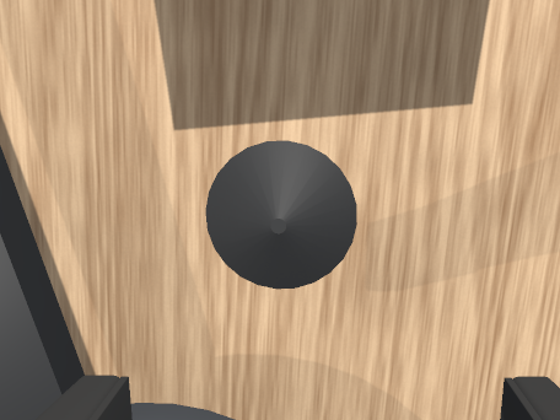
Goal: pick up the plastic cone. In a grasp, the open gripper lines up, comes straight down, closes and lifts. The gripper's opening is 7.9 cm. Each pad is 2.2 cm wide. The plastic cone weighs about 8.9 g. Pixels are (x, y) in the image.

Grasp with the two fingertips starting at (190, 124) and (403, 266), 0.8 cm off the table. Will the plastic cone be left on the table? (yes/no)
yes
